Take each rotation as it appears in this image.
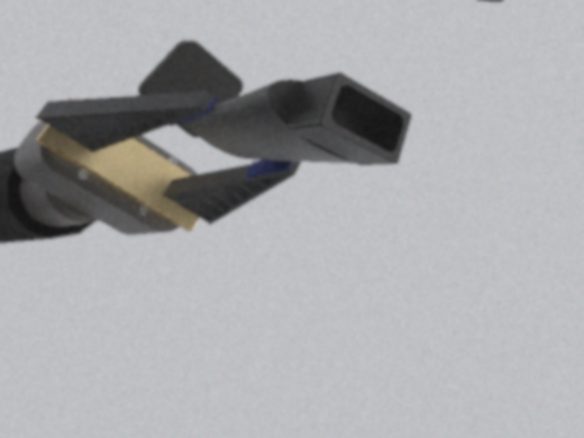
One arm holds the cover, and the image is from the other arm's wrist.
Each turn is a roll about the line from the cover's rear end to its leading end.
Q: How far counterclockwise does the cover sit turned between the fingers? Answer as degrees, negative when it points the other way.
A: 9

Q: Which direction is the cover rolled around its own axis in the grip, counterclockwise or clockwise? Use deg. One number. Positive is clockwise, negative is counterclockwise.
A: -9
